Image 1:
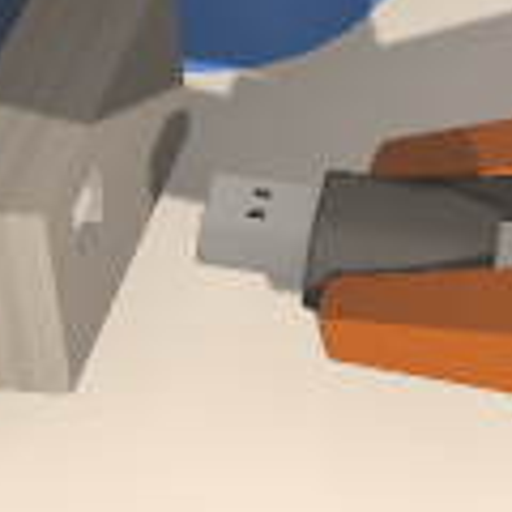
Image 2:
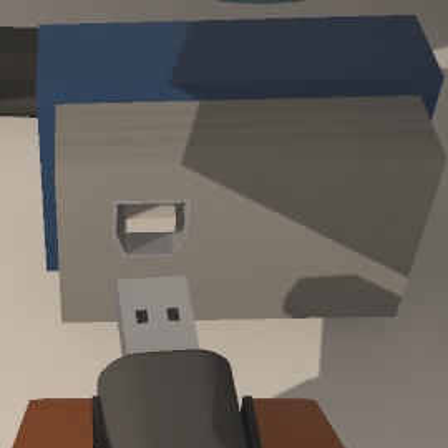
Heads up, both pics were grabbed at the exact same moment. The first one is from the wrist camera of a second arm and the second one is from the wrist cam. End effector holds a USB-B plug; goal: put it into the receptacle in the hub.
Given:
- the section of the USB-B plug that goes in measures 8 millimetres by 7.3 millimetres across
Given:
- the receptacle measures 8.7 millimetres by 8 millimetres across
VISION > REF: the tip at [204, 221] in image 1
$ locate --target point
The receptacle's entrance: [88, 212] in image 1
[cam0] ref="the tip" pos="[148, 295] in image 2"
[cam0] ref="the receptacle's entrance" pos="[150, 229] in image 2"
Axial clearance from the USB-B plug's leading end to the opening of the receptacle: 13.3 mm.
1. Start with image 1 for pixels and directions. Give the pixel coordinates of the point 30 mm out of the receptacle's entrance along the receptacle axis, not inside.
[357, 232]
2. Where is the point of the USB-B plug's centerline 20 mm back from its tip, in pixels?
[386, 249]
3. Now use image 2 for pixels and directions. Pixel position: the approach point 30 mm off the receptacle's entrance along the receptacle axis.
[165, 405]
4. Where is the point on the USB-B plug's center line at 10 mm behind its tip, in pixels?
[159, 365]
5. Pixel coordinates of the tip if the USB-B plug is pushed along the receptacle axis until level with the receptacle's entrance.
[143, 224]
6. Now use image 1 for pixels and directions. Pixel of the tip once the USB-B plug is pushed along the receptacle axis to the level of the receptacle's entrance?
[85, 212]
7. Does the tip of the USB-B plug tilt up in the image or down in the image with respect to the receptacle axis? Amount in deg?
4° up
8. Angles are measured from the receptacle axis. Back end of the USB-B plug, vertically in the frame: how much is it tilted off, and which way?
4°, down
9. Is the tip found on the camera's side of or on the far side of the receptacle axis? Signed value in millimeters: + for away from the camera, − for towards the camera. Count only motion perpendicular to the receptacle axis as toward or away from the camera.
-1.2
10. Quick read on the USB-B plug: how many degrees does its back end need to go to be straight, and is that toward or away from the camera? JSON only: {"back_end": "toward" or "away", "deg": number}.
{"back_end": "toward", "deg": 10}
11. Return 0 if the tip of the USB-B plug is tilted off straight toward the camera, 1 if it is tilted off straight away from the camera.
0
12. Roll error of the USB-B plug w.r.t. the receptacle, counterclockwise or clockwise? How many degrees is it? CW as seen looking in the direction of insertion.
1° clockwise
